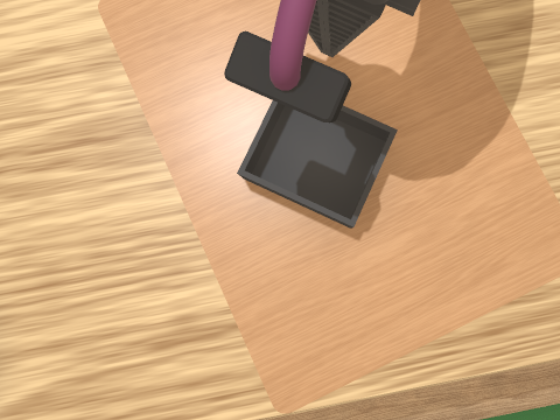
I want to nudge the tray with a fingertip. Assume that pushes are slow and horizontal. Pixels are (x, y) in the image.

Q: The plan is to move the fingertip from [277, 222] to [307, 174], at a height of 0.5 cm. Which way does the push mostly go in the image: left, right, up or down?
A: up

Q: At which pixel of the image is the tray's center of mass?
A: [318, 156]

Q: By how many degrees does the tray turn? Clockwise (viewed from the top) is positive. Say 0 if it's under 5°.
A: 0
